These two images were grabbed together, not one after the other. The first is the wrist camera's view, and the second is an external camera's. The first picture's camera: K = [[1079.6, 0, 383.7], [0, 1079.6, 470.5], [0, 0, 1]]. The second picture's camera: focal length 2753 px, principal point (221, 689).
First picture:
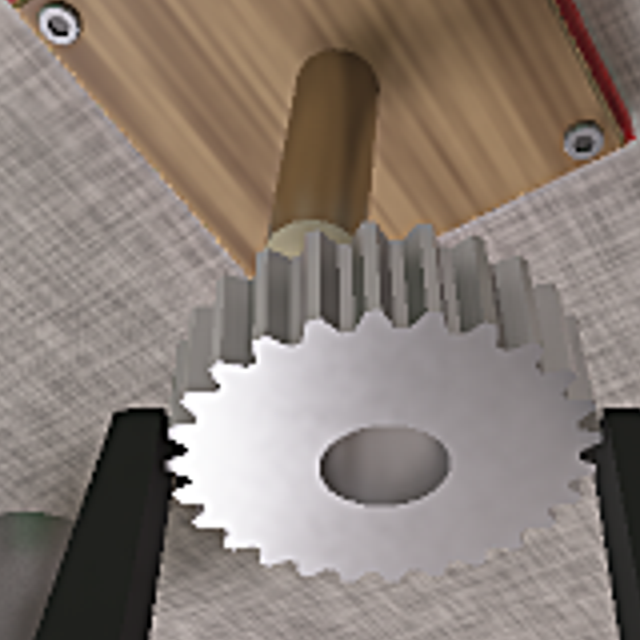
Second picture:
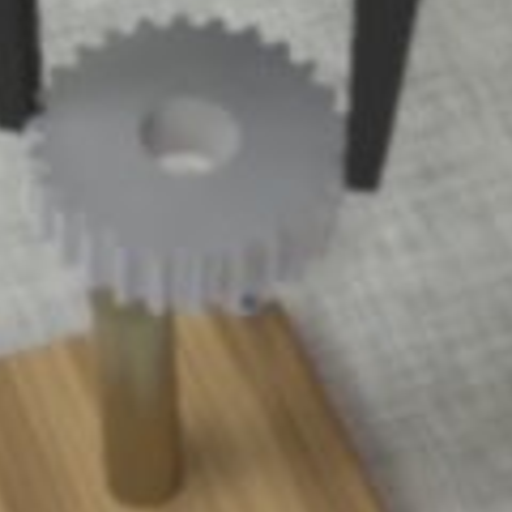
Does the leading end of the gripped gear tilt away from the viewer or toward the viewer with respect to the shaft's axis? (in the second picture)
Away
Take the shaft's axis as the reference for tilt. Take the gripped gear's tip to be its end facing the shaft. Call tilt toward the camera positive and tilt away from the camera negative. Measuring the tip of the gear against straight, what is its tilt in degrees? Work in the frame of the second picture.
-6°
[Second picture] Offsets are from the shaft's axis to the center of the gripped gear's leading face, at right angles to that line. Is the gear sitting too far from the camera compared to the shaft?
No
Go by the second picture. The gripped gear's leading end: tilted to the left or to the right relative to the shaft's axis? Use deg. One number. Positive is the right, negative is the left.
-3
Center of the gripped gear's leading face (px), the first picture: (379, 382)
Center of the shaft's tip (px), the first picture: (313, 263)
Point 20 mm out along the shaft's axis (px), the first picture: (300, 365)
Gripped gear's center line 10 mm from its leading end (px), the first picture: (383, 449)
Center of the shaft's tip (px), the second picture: (130, 292)
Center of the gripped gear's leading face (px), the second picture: (186, 191)
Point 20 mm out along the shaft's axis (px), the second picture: (124, 199)
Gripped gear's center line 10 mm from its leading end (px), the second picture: (188, 146)
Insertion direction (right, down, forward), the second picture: [0.02, 0.58, 0.81]
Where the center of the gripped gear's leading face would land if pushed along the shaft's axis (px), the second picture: (191, 299)
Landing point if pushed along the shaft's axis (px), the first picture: (387, 262)
